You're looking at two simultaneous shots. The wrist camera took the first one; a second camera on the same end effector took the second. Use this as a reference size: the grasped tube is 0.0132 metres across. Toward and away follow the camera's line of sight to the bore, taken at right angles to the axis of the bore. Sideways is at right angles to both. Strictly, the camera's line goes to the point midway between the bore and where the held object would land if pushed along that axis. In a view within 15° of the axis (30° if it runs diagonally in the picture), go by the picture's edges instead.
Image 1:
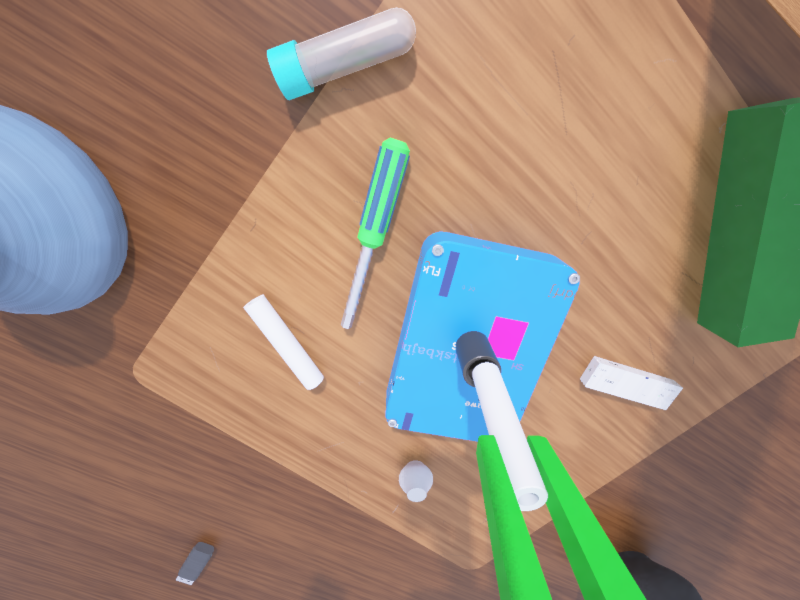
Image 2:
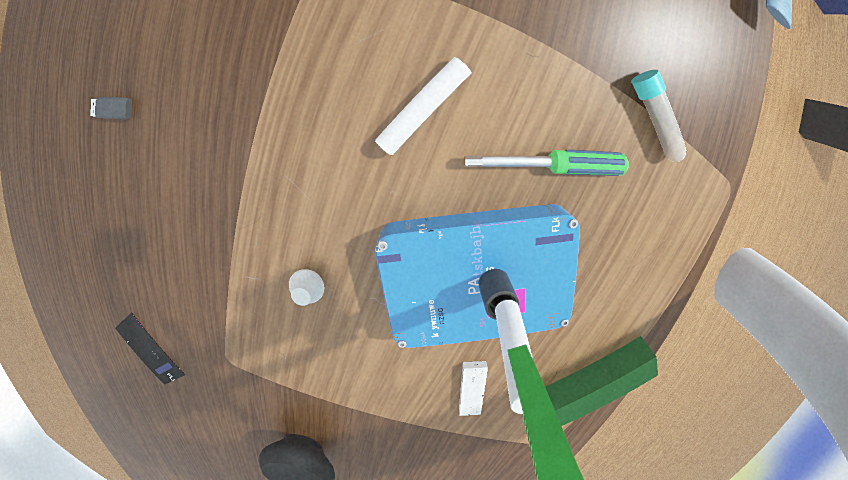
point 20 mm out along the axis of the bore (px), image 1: (491, 398)
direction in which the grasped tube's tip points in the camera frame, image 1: [-0.01, -0.47, 0.88]
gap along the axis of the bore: 3.0 mm
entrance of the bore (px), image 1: (482, 372)
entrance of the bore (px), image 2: (502, 306)
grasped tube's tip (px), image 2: (507, 309)
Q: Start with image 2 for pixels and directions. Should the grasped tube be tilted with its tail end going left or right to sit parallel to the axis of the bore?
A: right
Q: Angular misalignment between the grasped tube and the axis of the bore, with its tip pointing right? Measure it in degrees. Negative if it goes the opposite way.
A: 5
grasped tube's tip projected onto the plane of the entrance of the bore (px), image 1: (484, 369)
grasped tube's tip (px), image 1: (485, 373)
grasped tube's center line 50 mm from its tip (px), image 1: (515, 460)
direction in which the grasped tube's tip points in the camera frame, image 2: [0.07, -0.42, 0.91]
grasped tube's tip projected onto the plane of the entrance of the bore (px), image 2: (505, 306)
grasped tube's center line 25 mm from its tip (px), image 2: (513, 340)
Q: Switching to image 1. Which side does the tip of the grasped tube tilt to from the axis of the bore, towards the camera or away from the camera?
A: towards
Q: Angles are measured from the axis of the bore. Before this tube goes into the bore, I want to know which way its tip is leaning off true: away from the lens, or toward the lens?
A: Toward the lens
